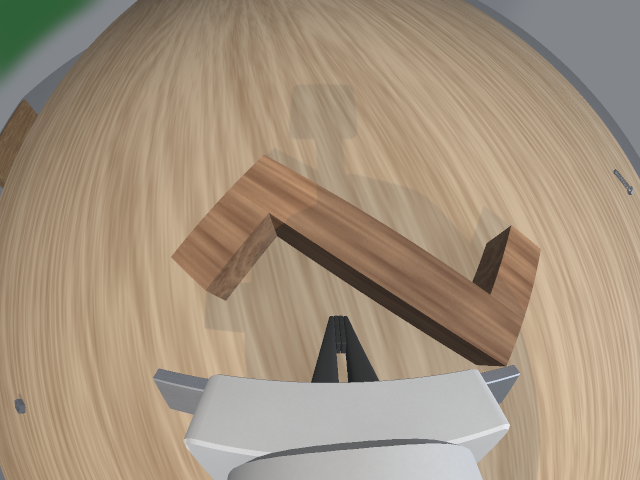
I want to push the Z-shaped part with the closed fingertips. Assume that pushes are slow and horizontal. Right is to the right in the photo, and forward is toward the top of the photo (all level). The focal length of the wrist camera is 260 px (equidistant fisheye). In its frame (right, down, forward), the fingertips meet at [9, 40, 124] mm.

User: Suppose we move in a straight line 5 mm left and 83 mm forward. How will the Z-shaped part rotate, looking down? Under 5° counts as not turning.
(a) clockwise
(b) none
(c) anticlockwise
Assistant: a

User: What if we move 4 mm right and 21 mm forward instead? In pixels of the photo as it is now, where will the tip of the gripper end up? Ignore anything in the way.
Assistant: [345, 279]
